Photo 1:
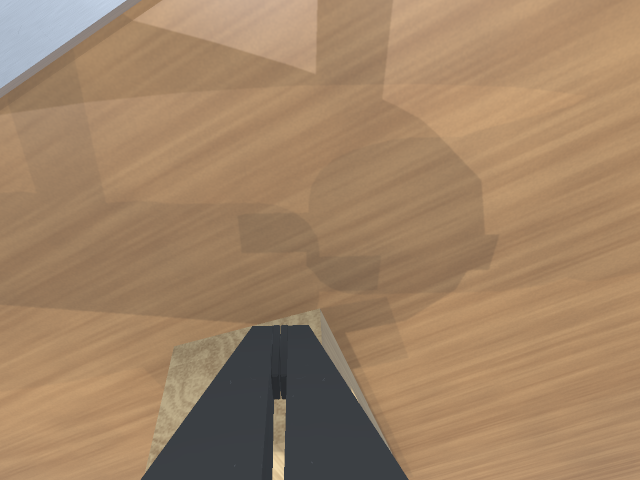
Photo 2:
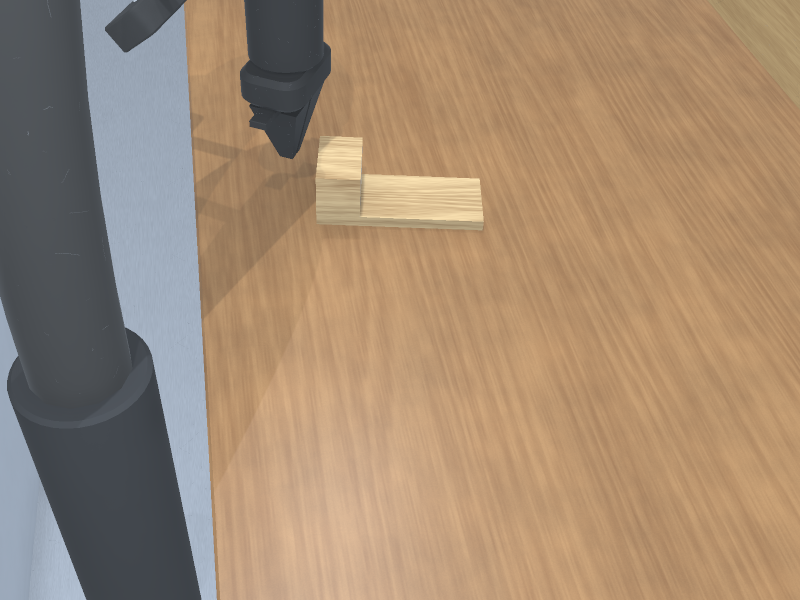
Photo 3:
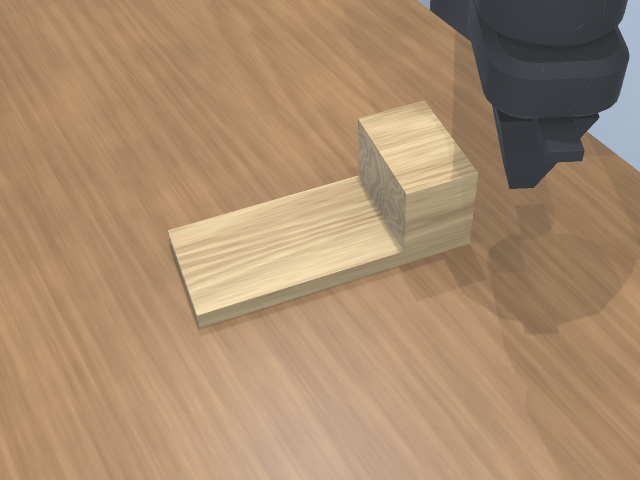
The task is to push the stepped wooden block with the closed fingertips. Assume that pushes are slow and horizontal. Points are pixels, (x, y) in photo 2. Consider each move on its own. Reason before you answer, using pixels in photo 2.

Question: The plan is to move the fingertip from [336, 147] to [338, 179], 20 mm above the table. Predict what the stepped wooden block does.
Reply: Center of mass: [369, 188]
Looking along the push, its line passes 24 mm right of the center of mass.
Pushing on the right turns it counterclockwise.
Answer: It slides, and turns counterclockwise by about 30° (seen from above).

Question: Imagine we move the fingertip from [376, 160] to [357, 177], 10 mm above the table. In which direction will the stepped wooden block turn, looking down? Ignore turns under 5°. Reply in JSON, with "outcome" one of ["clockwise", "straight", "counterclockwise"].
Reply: Center of mass: [369, 188]
Looking along the push, its line passes 19 mm right of the center of mass.
Pushing on the right turns it counterclockwise.
Answer: {"outcome": "counterclockwise"}

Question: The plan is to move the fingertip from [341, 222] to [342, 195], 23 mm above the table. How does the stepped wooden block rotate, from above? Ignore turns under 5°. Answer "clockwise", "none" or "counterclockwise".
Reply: Center of mass: [369, 188]
Looking along the push, its line passes 21 mm left of the center of mass.
Pushing on the left turns it clockwise.
Answer: clockwise
